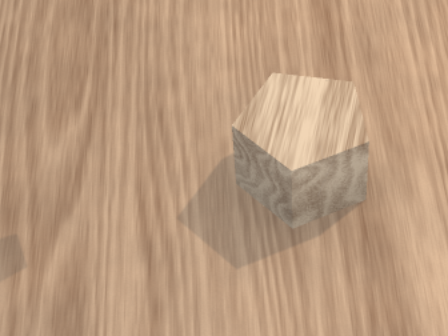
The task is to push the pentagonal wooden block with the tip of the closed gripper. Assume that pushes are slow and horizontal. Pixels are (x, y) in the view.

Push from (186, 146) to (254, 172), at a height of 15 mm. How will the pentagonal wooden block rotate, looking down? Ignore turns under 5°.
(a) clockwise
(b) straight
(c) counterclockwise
c
